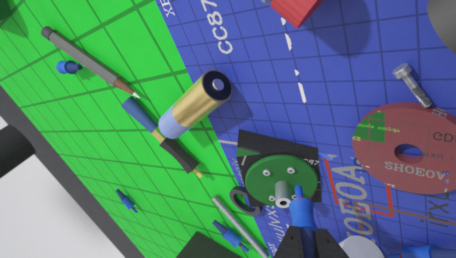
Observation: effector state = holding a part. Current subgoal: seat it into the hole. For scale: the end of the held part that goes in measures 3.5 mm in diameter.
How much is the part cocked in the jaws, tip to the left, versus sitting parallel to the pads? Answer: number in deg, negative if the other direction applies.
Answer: 3
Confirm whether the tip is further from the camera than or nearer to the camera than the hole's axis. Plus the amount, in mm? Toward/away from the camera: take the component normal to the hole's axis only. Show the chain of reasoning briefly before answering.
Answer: Tip at (298, 186), hole at (283, 203)
Gap along the axis ≈ 5.5 mm
Pushed straight in, it lands at (297, 178)
Its miss has a component of 24.2 px nearer to the camera
Scale that way ≈ 1.32 px/mm
Offset = 24.2 / 1.32 = 18.3 mm
Final answer: 18.3 mm nearer
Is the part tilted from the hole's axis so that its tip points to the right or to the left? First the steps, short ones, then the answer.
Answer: Tip at (298, 186)
30 mm back along its center line: (307, 244)
If it were straight, that would be at (304, 243)
The difference has a component of 2.5 px to the right
At about 2.55 px/mm, that's 2.5 / 2.55 = 1.0 mm
Its back end leans asin(1.0 / 30) = 2° that way, so its tip points to the left
Final answer: Left
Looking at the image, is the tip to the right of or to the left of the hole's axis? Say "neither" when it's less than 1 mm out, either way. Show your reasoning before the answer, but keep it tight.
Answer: Tip at (298, 186), hole at (283, 203)
Gap along the axis ≈ 5.5 mm
Pushed straight in, it lands at (297, 178)
Its miss has a component of 15.9 px to the right
Scale that way ≈ 2.0 px/mm
Offset = 15.9 / 2.0 = 8.0 mm
Final answer: Right
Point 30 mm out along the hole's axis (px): (286, 255)
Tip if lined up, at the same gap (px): (283, 211)
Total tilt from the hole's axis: 2°
